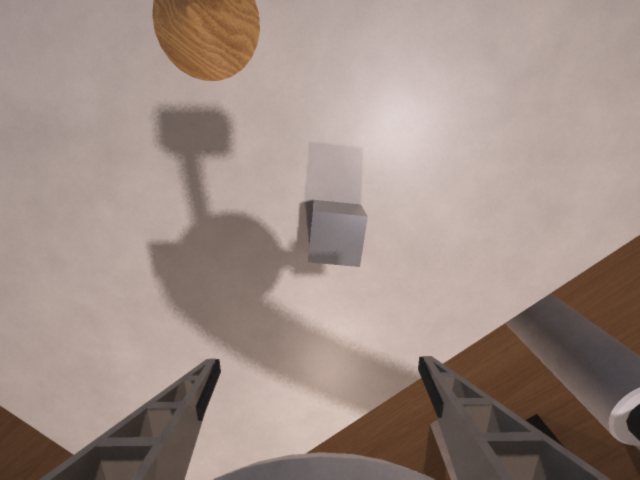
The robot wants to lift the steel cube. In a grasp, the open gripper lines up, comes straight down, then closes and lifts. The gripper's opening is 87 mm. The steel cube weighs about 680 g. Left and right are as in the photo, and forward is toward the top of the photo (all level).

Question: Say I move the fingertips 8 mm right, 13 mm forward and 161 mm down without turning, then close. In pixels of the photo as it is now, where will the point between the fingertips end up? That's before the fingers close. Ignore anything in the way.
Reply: (326, 229)

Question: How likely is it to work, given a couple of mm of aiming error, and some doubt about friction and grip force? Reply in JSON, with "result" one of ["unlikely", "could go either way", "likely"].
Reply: {"result": "likely"}
